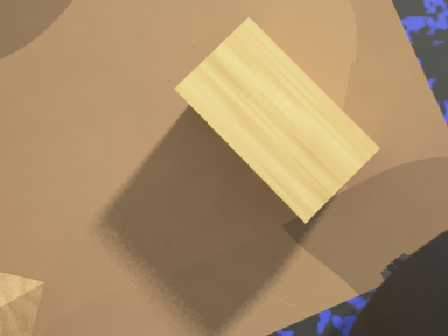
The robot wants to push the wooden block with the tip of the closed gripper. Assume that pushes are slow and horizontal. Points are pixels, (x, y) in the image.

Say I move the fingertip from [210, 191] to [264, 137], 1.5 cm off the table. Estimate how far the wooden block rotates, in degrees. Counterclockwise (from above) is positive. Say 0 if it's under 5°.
0
